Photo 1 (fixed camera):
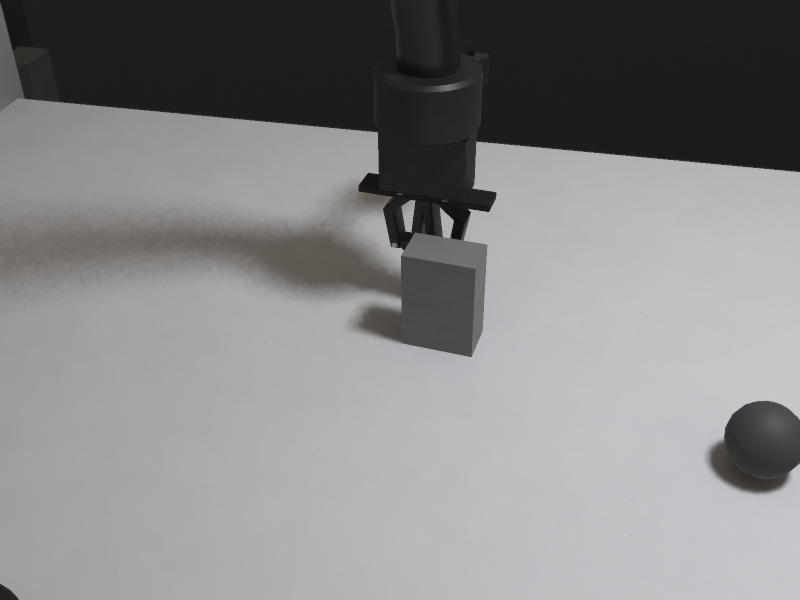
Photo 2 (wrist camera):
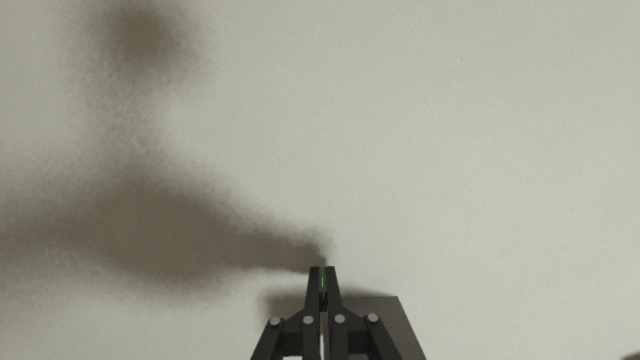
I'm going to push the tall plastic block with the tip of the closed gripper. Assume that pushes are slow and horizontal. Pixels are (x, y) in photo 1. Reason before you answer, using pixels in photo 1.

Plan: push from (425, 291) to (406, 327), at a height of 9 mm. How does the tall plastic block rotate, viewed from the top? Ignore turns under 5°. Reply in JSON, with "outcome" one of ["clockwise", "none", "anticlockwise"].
Center of mass: (443, 295)
Looking along the push, its line passes 26 mm right of the center of mass.
Pushing on the right turns it counterclockwise.
Answer: {"outcome": "anticlockwise"}
